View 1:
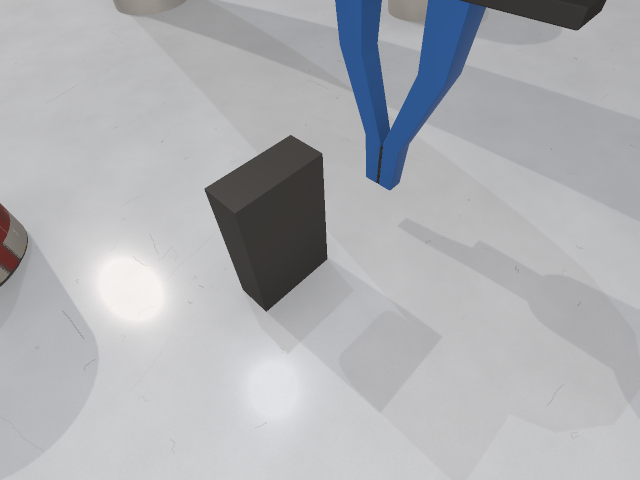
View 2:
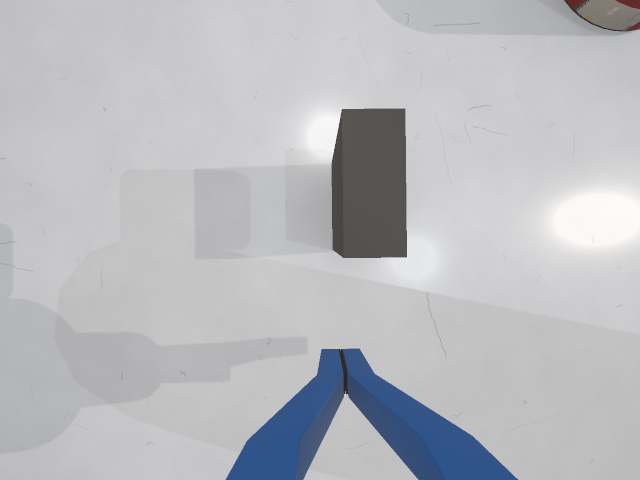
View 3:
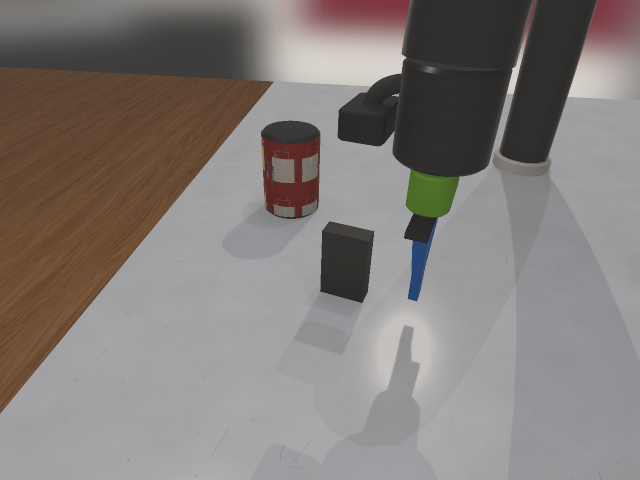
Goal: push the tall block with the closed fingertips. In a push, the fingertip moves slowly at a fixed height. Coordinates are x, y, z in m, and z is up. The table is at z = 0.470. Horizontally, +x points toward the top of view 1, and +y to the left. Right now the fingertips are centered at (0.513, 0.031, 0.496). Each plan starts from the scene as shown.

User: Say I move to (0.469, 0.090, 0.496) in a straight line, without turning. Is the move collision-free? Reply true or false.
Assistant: false

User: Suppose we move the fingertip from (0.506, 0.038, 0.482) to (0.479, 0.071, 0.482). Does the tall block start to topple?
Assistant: No.

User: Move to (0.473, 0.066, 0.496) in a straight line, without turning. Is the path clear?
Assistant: No
